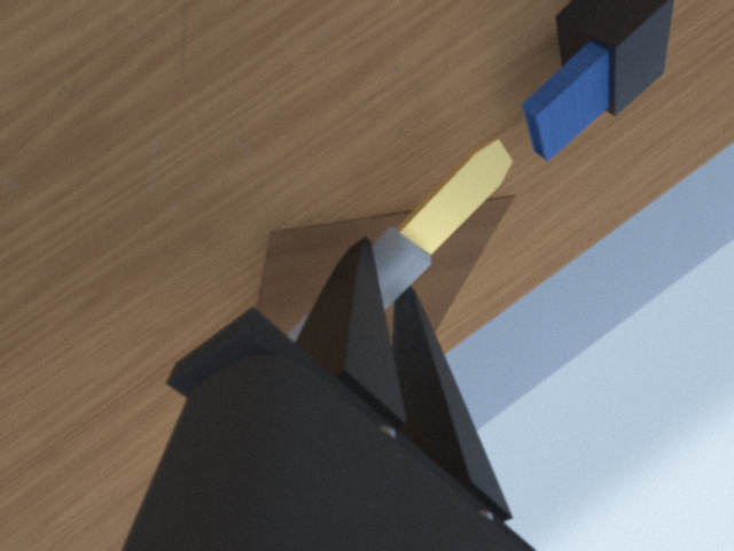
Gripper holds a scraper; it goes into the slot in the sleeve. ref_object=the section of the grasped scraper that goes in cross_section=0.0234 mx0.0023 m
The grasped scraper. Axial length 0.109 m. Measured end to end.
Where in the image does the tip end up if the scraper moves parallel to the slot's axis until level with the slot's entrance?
(535, 121)
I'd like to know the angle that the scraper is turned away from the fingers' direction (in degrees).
80
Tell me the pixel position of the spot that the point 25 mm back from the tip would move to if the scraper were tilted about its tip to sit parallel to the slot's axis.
(447, 201)
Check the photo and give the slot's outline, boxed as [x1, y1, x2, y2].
[524, 109, 543, 158]
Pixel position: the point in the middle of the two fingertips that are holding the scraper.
(383, 267)
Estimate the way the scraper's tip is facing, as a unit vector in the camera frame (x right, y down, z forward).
[0.68, -0.70, -0.23]
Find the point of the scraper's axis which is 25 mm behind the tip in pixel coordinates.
(450, 205)
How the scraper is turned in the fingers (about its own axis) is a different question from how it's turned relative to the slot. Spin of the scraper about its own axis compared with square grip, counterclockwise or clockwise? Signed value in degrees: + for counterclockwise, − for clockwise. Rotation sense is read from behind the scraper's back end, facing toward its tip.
-31
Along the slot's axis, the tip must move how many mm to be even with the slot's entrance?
12.9 mm
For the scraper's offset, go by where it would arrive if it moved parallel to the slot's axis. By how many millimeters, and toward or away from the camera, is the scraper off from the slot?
9.2 mm toward the camera.
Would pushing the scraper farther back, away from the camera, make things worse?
No
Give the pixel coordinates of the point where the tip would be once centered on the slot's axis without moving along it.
(506, 161)
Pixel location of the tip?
(504, 149)
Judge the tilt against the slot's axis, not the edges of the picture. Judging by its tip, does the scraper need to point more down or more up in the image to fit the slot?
down
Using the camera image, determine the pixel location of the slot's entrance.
(534, 135)
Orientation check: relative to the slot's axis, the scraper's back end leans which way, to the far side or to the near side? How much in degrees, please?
5° to the far side
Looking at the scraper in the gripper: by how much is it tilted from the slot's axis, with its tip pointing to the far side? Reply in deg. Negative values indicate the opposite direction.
-5
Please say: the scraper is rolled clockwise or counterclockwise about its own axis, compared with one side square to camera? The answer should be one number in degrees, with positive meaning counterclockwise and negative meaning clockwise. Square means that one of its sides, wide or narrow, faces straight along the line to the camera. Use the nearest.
34
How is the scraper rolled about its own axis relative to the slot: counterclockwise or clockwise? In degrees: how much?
3° counterclockwise
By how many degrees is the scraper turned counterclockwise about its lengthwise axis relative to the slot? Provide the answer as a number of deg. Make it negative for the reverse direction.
3
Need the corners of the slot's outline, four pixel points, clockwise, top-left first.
(524, 109), (534, 116), (543, 158), (535, 151)
